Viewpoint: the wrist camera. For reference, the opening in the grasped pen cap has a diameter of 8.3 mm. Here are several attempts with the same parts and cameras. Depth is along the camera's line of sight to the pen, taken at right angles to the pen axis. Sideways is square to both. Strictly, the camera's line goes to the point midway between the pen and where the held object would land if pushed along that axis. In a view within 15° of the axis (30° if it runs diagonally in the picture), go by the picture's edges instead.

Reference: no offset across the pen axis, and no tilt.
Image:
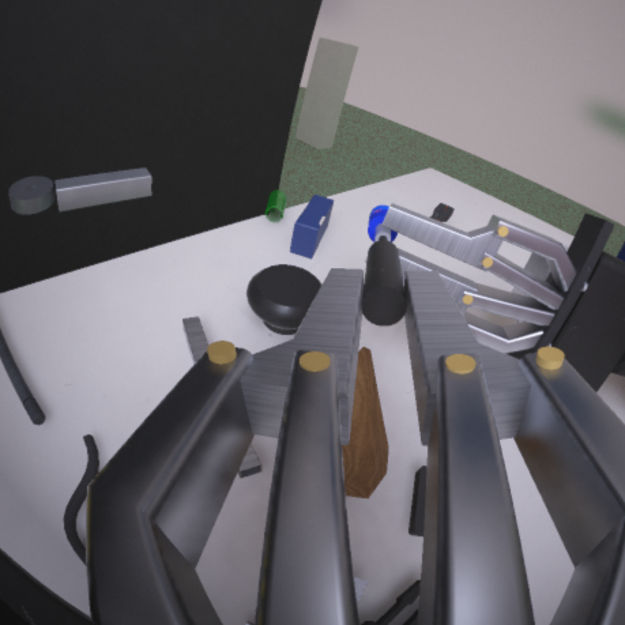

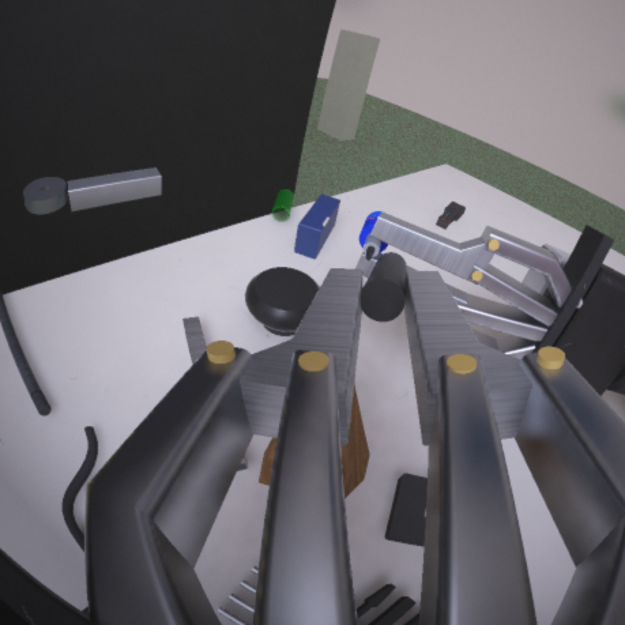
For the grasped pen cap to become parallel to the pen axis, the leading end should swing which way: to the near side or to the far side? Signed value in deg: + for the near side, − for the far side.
+10

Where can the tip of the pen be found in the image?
[368, 257]

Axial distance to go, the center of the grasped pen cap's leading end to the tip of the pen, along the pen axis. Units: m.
0.009 m

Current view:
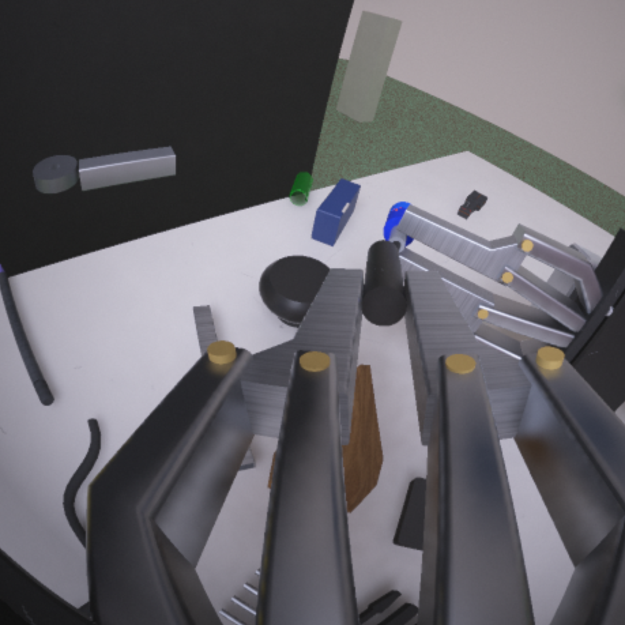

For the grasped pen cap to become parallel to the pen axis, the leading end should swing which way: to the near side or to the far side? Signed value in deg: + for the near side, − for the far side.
+6

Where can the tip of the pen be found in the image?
[394, 254]

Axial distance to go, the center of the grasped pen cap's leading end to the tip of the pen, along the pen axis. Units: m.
0.001 m

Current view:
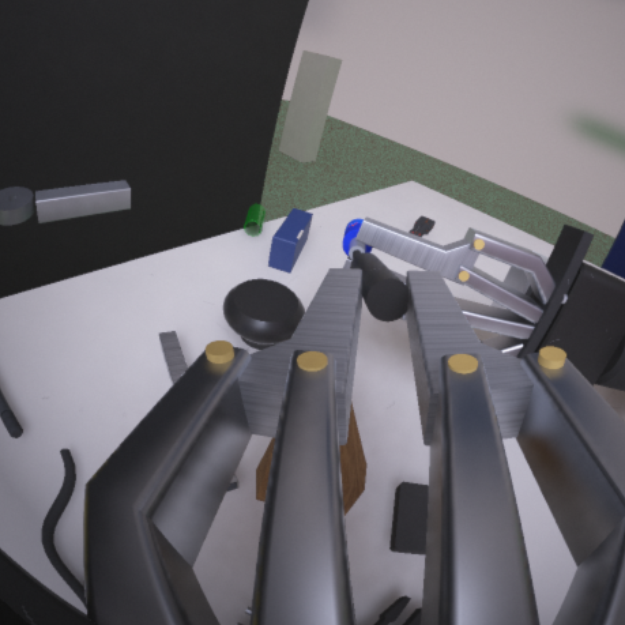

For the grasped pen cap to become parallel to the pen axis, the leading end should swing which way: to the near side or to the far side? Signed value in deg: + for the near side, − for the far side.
+7

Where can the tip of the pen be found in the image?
[356, 260]

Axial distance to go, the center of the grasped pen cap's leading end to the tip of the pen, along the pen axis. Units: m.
0.008 m

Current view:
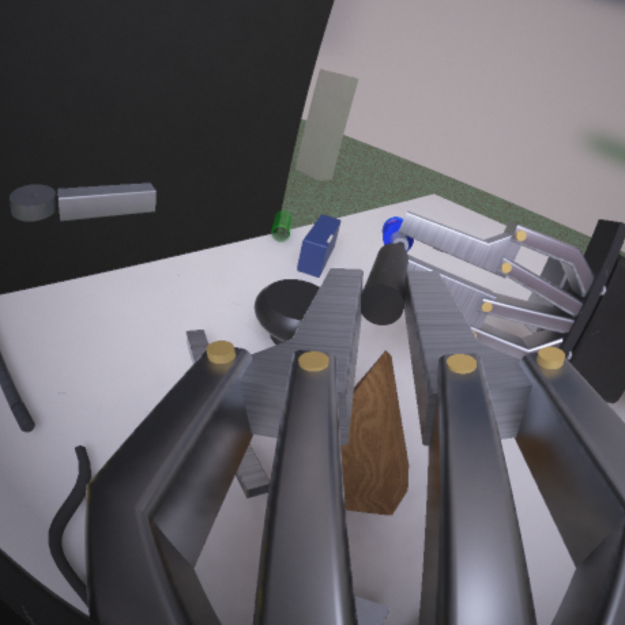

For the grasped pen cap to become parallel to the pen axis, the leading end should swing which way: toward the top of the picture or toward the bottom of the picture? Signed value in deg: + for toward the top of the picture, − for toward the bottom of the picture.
-3

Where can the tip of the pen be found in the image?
[401, 250]

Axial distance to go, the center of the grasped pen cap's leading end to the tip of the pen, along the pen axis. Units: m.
Unclear when looking along the axis: roughly 0.000 to 0.012 m. A side view would help.

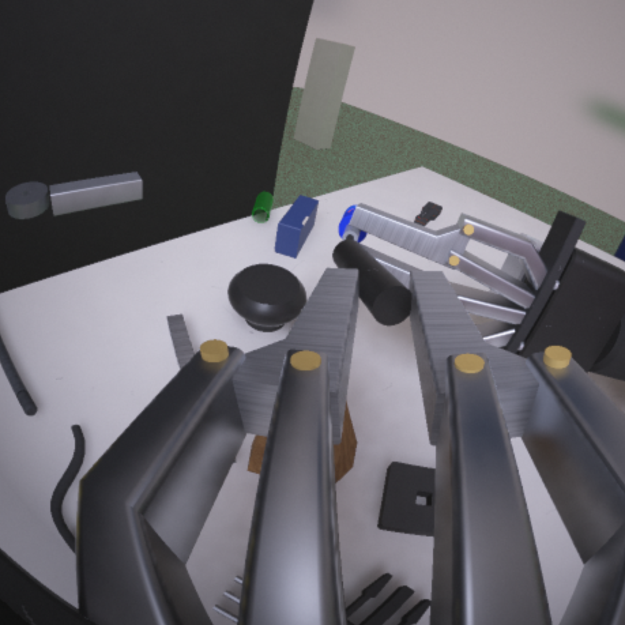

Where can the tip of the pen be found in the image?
[347, 244]

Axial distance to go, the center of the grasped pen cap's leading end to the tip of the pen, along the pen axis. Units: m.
0.017 m

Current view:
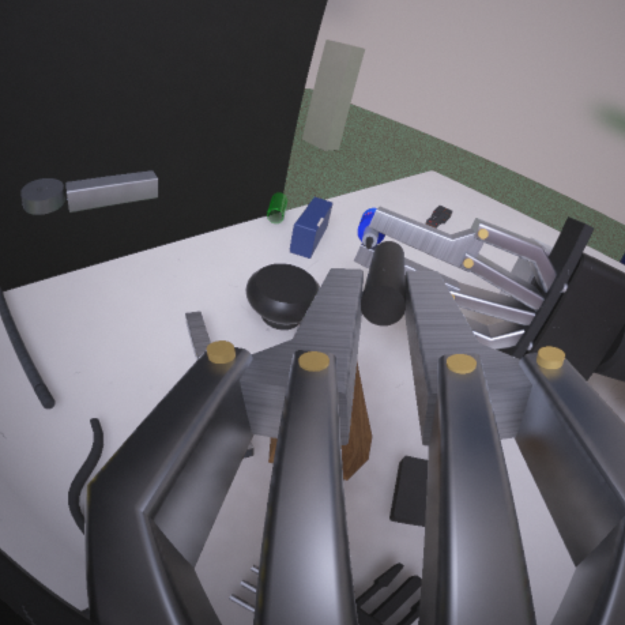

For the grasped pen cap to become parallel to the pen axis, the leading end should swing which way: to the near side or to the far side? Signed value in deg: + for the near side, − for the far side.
0

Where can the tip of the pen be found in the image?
[368, 246]

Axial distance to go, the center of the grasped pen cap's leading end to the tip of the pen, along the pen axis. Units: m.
0.021 m

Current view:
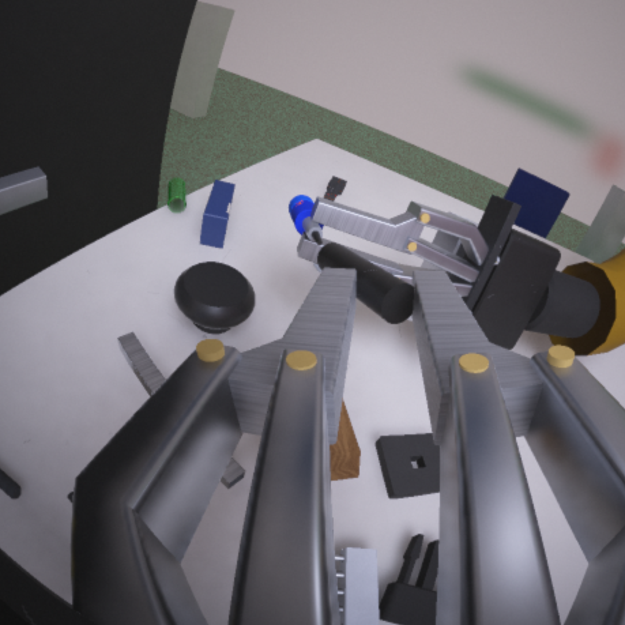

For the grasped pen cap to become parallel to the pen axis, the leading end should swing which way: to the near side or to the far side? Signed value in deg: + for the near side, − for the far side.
0

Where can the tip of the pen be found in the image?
[319, 242]

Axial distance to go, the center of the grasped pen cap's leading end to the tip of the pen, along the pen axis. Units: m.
0.021 m
